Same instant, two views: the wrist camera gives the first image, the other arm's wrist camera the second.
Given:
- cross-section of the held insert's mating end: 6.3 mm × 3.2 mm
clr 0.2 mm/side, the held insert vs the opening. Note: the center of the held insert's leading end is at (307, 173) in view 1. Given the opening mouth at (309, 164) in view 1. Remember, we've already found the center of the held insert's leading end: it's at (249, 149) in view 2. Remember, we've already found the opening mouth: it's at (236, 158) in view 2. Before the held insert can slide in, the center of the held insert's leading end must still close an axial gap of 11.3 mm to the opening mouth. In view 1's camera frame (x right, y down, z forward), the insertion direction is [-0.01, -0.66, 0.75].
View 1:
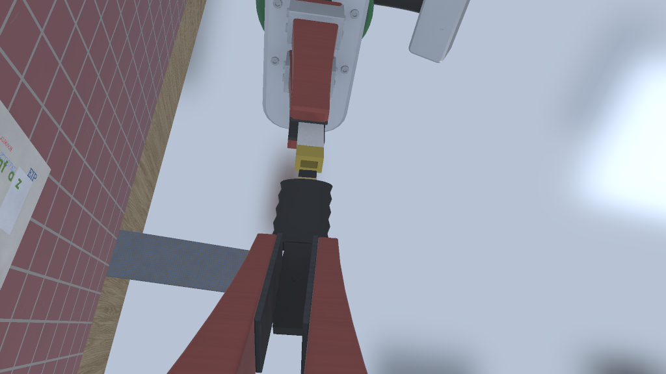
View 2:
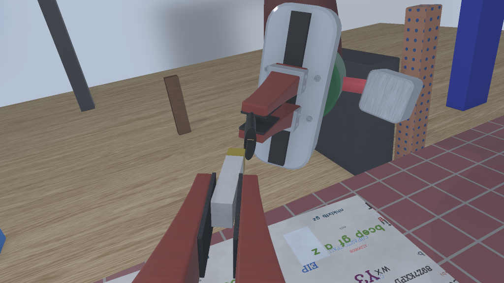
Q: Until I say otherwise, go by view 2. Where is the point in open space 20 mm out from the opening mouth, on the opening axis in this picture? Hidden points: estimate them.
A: (241, 139)
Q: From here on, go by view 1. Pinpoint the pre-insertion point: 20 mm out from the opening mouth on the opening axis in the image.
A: (307, 199)
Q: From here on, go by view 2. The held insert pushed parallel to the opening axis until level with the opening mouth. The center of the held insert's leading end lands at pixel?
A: (247, 160)
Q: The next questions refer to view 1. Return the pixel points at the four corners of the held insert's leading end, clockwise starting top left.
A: (299, 169), (316, 170), (316, 176), (299, 175)
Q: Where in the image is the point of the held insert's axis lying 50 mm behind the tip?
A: (292, 299)
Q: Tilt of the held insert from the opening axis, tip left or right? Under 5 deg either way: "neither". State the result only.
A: neither
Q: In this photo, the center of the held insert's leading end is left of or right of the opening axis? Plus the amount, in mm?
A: Left, 0.2 mm
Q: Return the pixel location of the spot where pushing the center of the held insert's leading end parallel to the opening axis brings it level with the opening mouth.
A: (308, 154)
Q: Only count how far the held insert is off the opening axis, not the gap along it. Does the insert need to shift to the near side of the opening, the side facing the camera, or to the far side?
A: far
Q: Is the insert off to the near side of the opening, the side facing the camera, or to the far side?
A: near
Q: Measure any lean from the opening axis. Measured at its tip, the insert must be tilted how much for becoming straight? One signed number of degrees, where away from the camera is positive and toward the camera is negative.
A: +5°
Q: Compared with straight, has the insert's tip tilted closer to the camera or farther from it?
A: Closer to the camera.
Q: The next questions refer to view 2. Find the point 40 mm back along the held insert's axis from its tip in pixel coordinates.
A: (250, 121)
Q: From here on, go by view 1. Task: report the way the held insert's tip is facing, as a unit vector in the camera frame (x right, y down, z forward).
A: [0.04, -0.72, 0.69]
